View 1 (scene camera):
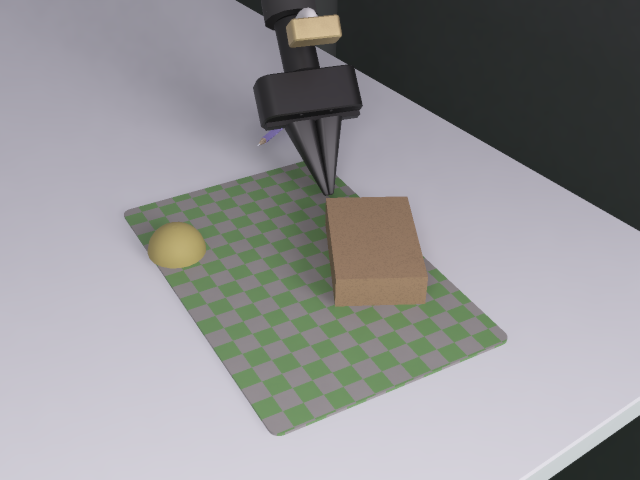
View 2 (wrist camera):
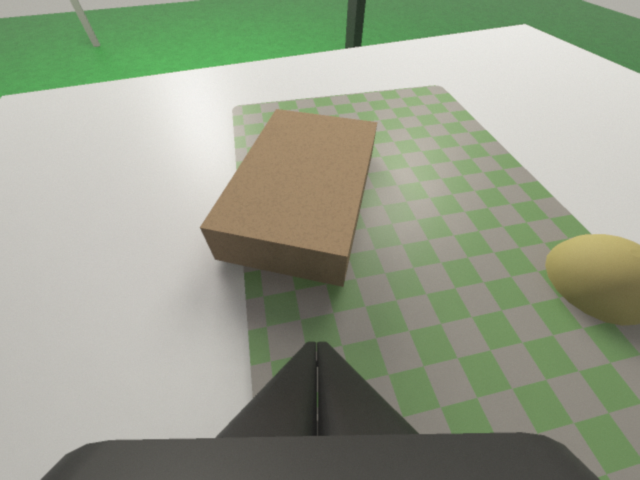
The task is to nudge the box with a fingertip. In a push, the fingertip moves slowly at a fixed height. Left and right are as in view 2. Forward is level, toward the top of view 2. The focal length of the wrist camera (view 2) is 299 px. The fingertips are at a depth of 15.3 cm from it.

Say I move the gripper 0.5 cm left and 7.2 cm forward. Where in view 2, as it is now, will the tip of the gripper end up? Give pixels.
(310, 235)

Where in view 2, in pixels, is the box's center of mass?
(304, 183)

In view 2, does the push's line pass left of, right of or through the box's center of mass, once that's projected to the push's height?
Through it

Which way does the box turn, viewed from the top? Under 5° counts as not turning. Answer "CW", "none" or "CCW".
none
